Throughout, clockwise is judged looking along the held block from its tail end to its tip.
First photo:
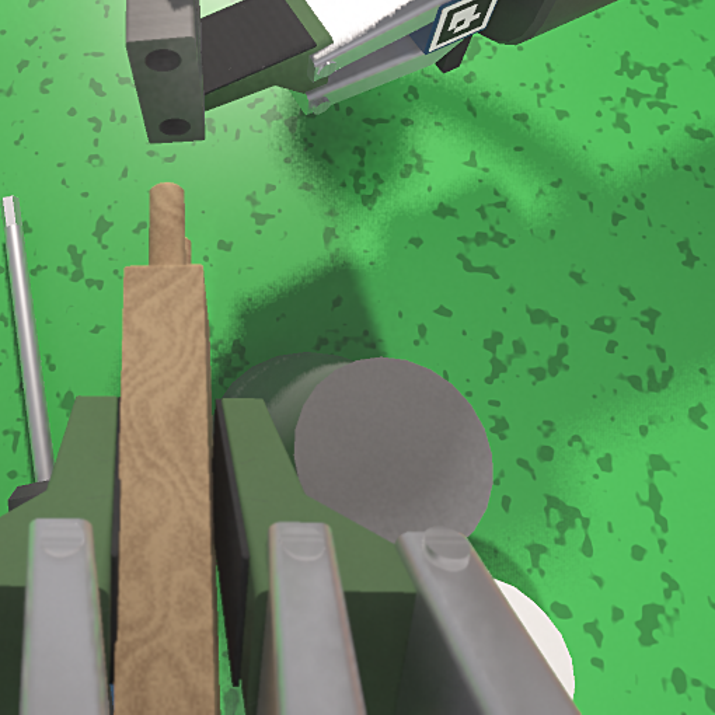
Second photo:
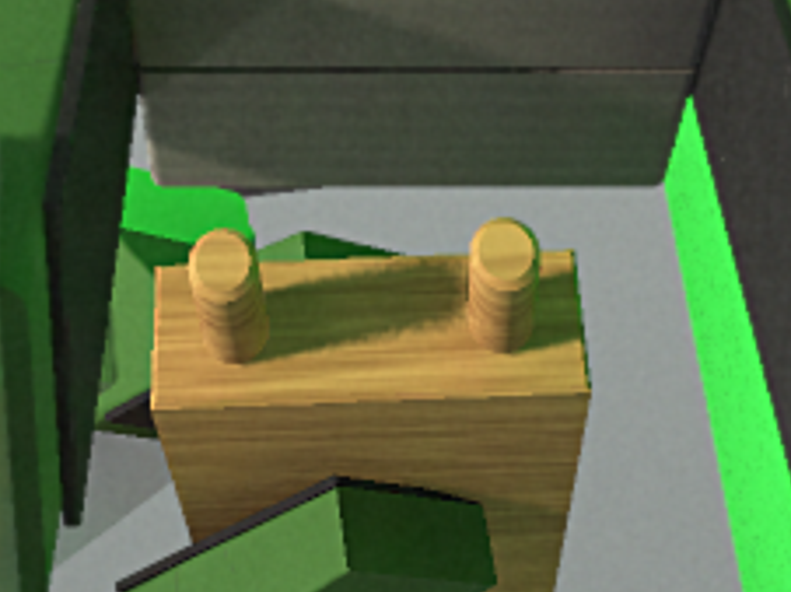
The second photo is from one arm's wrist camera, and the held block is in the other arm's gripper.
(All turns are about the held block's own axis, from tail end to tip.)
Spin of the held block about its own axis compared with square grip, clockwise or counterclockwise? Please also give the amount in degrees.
counterclockwise, 7°
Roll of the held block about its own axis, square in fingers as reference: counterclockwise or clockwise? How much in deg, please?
counterclockwise, 7°
